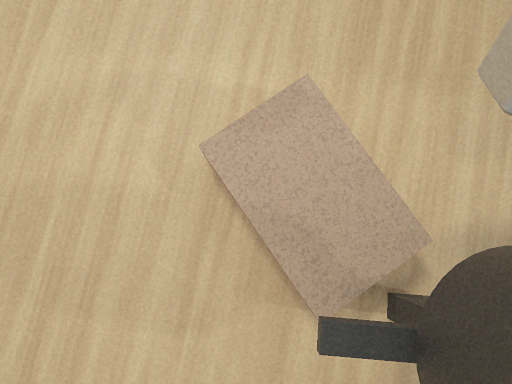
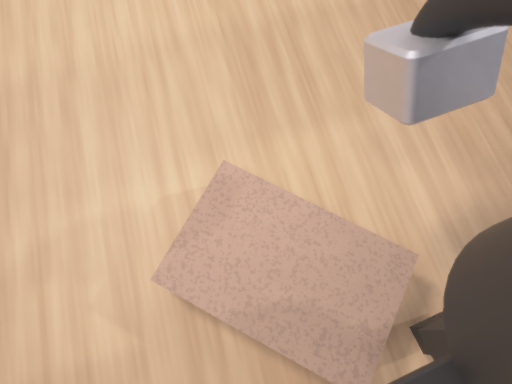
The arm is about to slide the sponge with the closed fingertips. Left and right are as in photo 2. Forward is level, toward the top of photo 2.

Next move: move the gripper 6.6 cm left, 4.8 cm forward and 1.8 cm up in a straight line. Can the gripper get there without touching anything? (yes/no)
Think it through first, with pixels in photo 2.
Path of the gripper's tip: (437, 330) to (302, 225)
Height above the table: 0.7 cm to 2.5 cm
After 1.5 cm, a finger hits the sponge at (399, 306).
Answer: no
